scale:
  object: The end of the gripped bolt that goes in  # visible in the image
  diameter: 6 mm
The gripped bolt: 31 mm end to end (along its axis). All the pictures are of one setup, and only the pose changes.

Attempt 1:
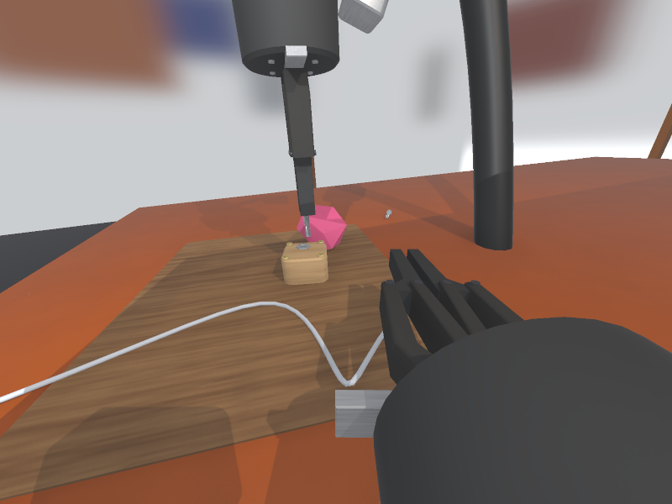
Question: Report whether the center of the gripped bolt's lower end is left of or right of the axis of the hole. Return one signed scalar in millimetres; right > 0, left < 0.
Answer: 7

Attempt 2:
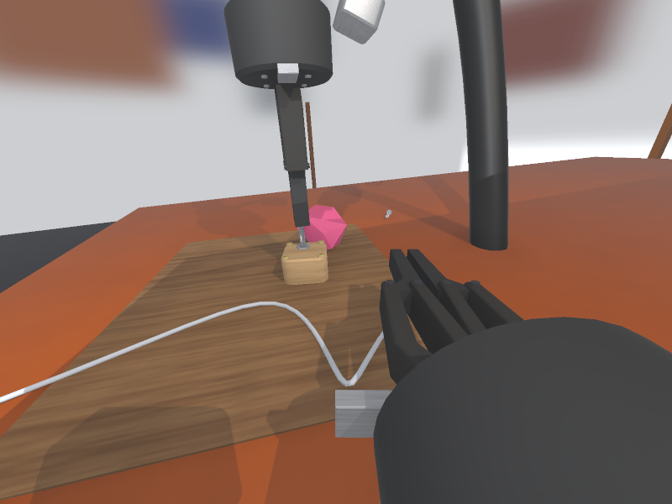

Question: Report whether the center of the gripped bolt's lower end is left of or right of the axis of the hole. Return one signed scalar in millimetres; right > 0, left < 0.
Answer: 0

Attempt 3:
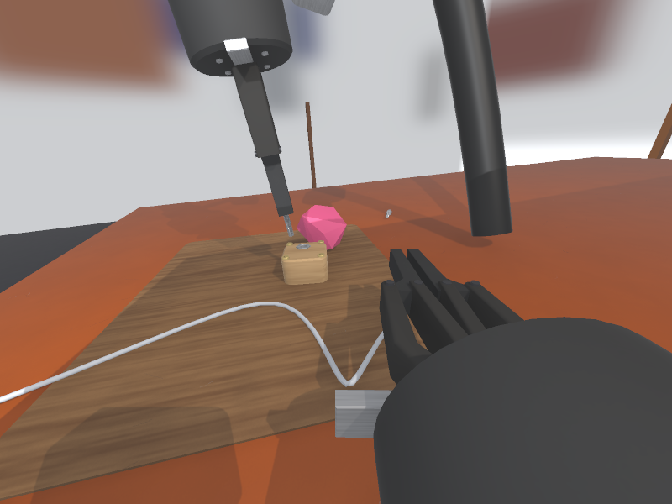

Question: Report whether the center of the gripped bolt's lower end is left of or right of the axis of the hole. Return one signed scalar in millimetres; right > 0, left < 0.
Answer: -11

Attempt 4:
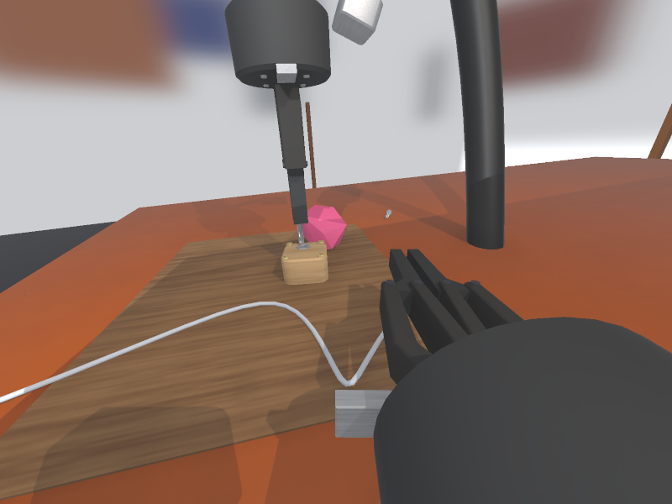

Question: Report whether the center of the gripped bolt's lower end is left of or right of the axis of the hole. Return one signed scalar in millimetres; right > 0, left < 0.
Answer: -1

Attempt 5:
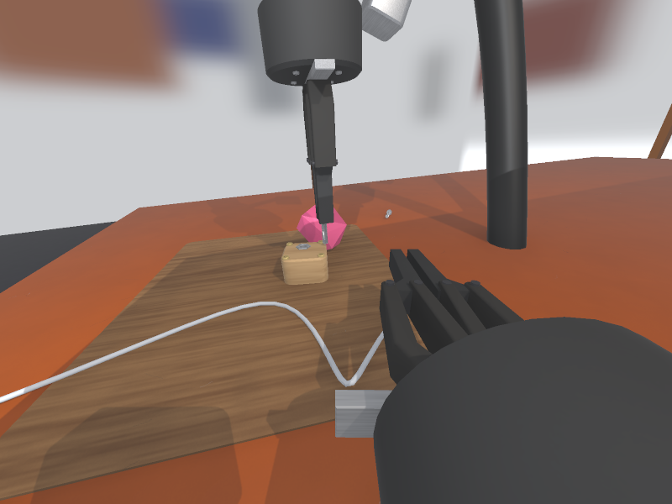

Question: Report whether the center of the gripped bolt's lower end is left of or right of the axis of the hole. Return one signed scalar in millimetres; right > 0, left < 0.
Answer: 24
